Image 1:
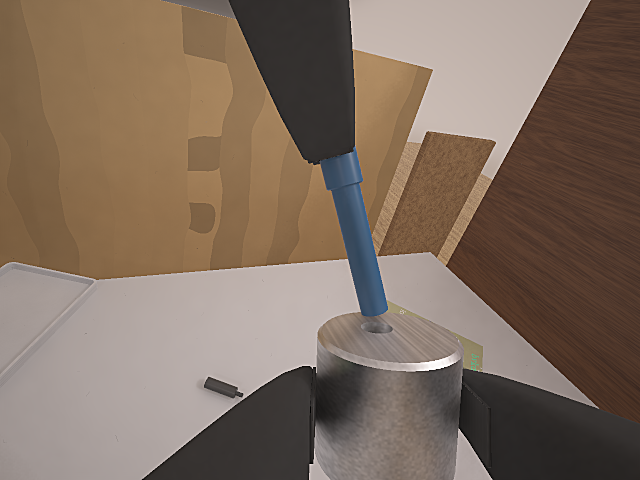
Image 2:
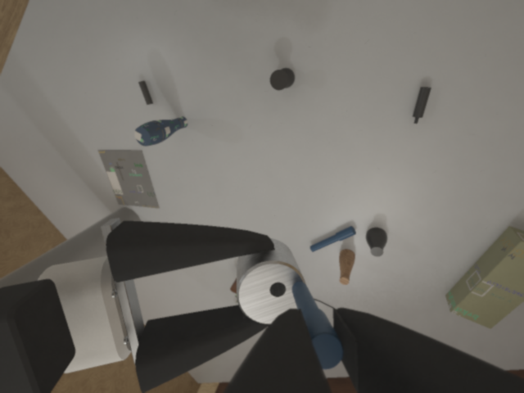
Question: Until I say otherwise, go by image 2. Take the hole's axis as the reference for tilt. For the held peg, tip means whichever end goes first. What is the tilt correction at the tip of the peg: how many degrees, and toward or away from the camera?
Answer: 16° toward the camera
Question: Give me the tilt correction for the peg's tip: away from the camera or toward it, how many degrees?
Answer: Toward the camera, 16°
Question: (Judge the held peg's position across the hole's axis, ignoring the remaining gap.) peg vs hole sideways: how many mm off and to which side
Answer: 13.8 mm, right
